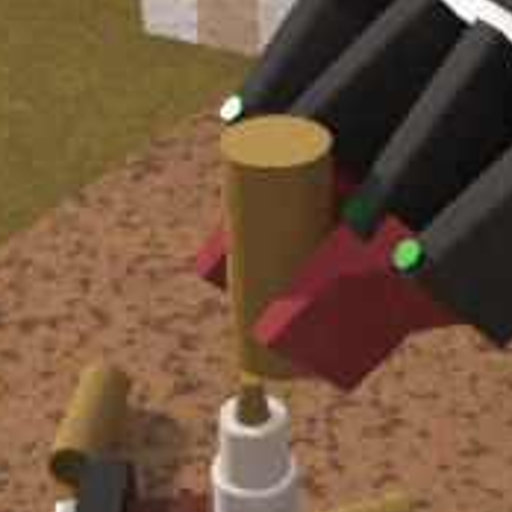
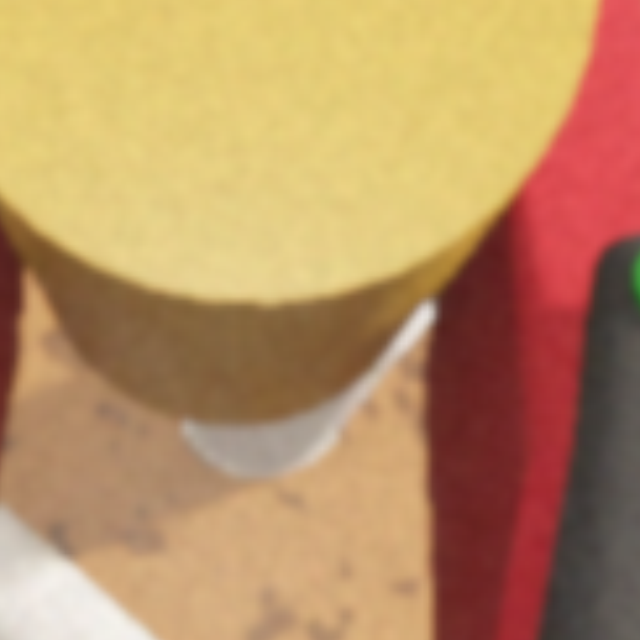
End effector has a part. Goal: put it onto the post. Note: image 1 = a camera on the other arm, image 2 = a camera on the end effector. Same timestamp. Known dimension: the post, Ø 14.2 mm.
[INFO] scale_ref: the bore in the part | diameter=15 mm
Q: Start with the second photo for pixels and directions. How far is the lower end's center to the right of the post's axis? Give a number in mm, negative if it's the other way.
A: -4.4
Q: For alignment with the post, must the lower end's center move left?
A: no
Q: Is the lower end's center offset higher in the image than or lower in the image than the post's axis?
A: lower
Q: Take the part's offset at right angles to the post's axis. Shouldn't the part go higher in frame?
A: Yes
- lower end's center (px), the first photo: (281,351)
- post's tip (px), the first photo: (250,378)
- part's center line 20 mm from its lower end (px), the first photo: (278,261)
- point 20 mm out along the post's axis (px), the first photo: (246,292)
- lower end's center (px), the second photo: (234,223)
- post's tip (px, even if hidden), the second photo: (324,162)
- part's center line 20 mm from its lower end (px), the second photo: (241,136)
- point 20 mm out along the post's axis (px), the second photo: (349,71)
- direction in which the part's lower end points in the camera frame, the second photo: [-0.06, 0.28, 0.96]
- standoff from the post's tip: 7.4 mm
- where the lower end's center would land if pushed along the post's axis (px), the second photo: (232,247)
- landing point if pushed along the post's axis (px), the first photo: (282,382)
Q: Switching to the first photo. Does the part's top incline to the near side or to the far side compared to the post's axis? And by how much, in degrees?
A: 0.1° to the near side
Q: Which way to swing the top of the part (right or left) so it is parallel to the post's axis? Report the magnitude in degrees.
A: 0.2° right
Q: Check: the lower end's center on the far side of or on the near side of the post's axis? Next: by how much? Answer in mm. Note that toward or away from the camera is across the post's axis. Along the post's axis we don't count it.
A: 1.6 mm to the near side
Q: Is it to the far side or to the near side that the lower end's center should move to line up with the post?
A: far side
